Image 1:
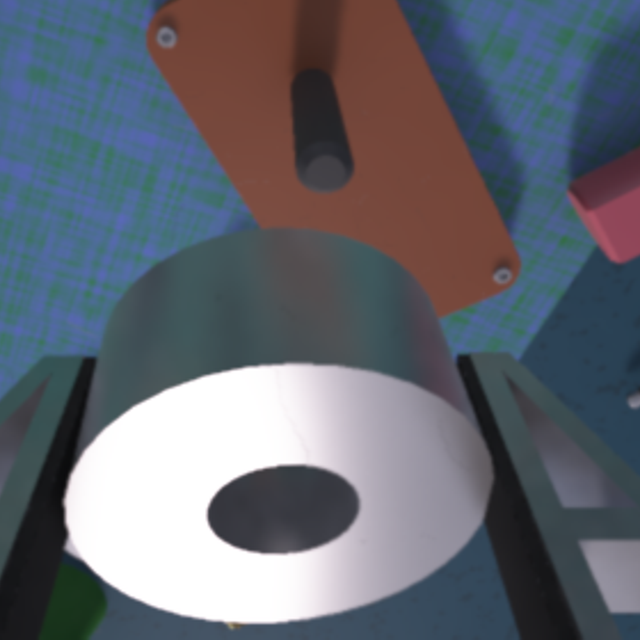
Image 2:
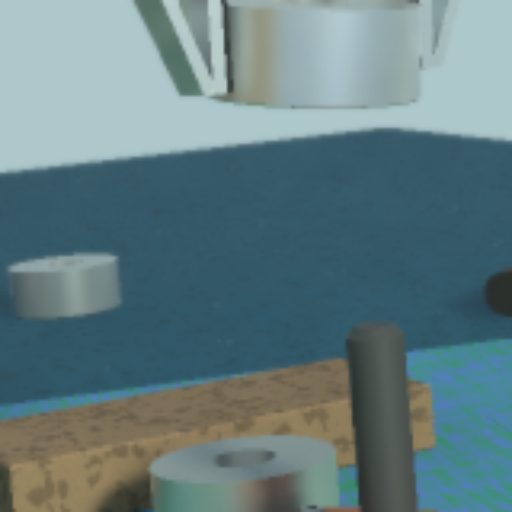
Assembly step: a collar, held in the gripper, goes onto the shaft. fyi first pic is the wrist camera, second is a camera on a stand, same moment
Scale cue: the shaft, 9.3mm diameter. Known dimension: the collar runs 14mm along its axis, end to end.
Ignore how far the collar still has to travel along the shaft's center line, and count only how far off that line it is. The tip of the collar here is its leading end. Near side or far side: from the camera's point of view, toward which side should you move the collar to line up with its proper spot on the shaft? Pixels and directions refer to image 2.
Far side
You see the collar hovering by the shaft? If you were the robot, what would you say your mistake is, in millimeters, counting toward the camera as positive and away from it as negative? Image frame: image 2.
+5 mm
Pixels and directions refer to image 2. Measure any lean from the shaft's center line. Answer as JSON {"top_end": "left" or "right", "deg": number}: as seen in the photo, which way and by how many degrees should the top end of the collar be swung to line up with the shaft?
{"top_end": "left", "deg": 5.8}
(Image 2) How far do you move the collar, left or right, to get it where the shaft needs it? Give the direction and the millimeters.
7 mm right
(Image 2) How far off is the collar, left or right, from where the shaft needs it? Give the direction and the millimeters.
7 mm left
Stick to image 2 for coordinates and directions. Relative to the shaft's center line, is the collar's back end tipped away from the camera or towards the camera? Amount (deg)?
towards, 2.7°
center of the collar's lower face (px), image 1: [272, 358]
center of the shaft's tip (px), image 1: [325, 172]
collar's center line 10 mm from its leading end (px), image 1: [279, 457]
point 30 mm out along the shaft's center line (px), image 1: [347, 308]
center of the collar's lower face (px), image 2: [311, 95]
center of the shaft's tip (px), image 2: [373, 324]
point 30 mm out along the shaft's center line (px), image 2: [358, 135]
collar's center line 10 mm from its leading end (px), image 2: [312, 30]
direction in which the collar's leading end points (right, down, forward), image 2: [-0.03, 0.99, 0.13]
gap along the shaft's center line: 37 mm
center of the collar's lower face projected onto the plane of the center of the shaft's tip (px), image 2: [331, 333]
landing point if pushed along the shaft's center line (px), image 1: [272, 173]
